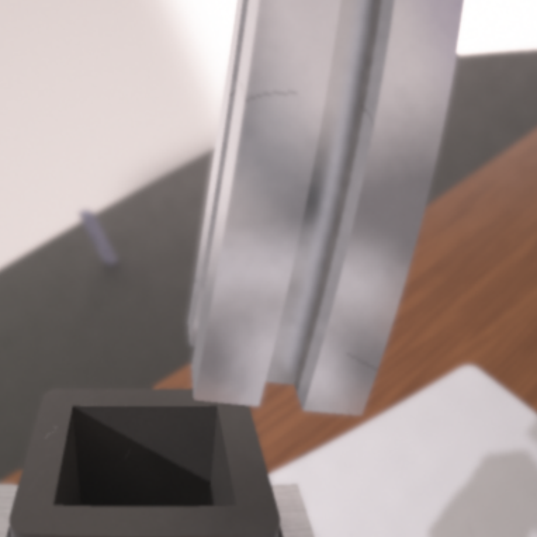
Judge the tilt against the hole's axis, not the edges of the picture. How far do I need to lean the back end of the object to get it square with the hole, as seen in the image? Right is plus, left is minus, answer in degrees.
-7°
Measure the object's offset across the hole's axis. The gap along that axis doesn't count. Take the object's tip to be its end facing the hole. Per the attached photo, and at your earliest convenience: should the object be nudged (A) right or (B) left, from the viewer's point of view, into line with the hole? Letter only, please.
B
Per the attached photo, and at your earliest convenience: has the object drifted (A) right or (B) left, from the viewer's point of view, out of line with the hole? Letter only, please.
A
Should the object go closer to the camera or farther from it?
Closer
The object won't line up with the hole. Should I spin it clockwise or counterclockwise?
Spin it 2° counterclockwise.
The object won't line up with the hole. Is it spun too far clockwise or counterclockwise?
It's spun 2° too far clockwise.
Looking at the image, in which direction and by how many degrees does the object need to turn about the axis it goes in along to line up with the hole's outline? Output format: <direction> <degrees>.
counterclockwise 2
